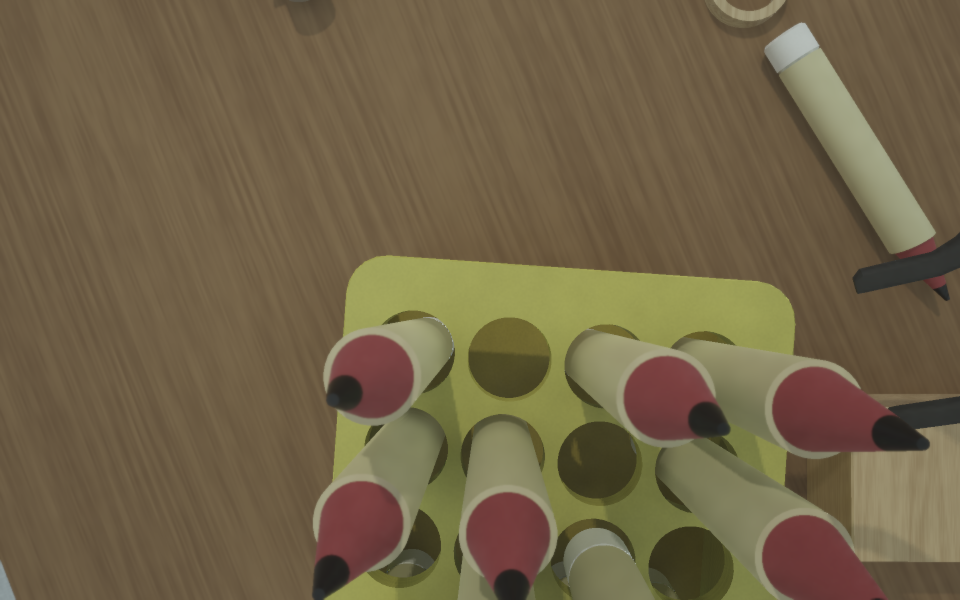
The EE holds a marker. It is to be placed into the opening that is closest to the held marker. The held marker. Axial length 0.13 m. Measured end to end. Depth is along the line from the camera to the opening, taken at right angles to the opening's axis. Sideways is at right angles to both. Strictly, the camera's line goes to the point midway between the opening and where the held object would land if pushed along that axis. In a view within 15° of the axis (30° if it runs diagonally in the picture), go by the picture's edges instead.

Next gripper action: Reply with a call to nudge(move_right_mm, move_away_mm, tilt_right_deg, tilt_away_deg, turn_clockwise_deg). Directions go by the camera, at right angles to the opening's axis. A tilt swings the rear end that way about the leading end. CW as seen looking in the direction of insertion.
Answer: nudge(-0.9, 0.3, 0, 0, 0)

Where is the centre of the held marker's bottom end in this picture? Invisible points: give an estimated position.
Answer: [595, 559]

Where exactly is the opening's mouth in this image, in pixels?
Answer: [593, 561]

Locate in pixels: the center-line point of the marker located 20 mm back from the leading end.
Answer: [609, 593]

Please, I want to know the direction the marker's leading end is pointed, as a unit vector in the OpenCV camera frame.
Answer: [0.02, 0.00, 1.00]

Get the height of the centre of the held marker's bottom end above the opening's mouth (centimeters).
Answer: 0.0 cm

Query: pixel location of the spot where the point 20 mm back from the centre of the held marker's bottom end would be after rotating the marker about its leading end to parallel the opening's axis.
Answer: [609, 593]

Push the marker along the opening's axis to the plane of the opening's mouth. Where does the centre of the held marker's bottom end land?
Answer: [595, 558]
